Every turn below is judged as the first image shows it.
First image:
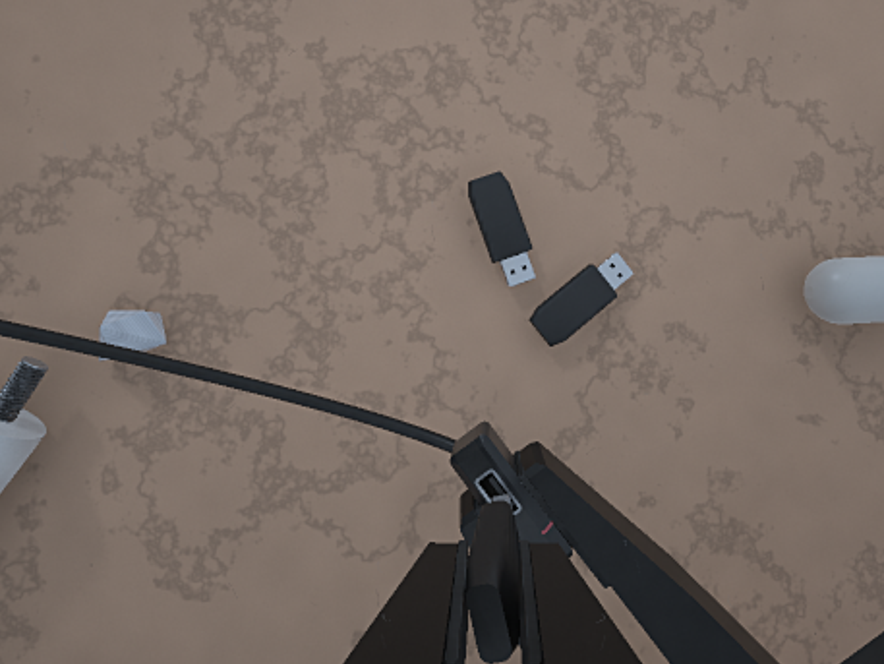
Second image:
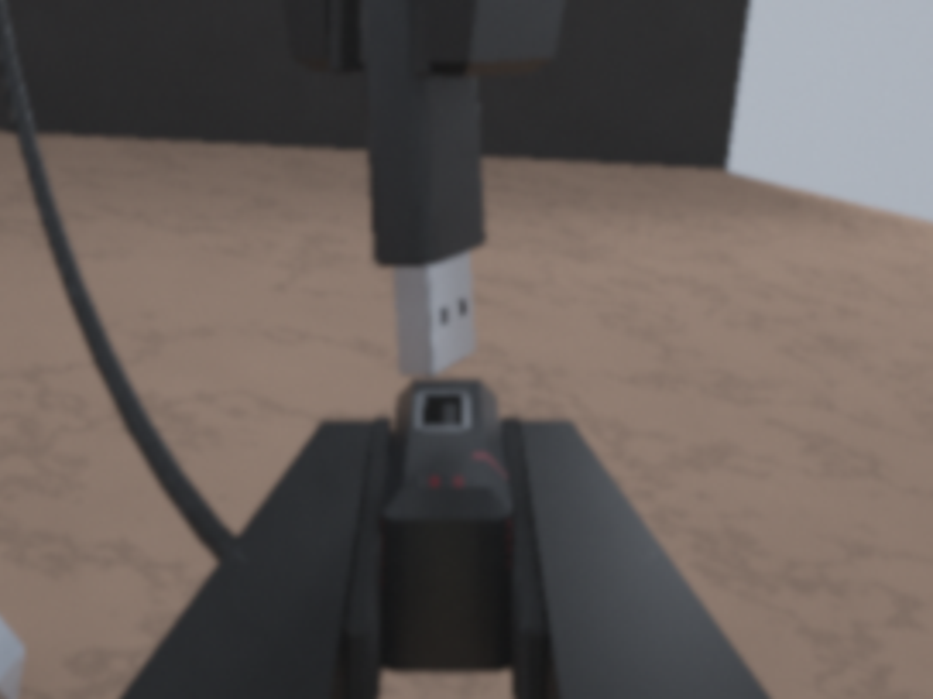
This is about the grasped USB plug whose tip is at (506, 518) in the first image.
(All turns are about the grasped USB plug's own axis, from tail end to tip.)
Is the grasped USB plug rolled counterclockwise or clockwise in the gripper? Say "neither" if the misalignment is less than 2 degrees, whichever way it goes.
Counterclockwise
